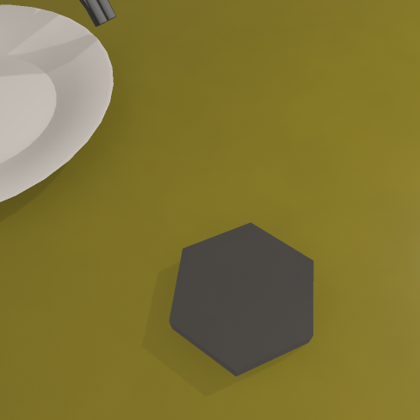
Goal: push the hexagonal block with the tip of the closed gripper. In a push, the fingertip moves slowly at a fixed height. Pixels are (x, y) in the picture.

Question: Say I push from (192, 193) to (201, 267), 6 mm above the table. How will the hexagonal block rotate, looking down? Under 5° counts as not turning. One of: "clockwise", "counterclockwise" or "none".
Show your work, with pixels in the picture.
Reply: In the picture, it goes mostly down.
The center of mass is at (243, 294).
The push's line passes left of the center of mass.
Pushing down, left of the center of mass, turns it counterclockwise.
Answer: counterclockwise
